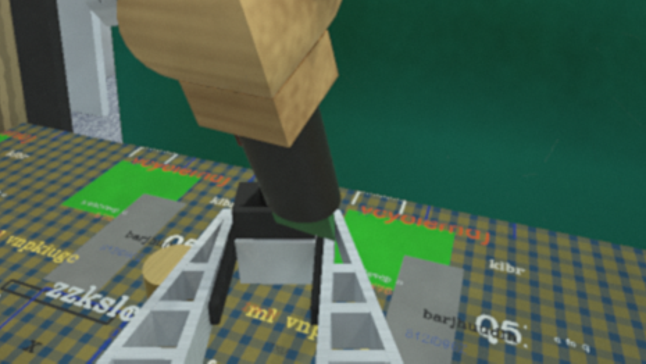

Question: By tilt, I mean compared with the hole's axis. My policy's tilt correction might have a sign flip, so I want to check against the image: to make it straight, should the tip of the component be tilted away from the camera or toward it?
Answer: The tip should be tilted toward the camera.

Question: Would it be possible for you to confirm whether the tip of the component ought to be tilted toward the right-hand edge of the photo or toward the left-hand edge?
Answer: It ought to be tilted toward the left-hand edge.

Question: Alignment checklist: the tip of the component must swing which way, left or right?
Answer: left

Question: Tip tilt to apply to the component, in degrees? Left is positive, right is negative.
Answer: +10.7°

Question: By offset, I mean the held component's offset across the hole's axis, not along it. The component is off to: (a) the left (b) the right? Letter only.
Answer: b

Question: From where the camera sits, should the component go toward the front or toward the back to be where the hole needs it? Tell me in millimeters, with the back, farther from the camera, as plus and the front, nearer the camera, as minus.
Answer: +18 mm

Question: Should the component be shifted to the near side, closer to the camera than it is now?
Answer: No

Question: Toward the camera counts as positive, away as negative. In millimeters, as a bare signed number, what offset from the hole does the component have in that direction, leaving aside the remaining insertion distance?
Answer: 18

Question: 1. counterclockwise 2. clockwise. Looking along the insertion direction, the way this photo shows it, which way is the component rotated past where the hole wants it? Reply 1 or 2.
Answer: 2
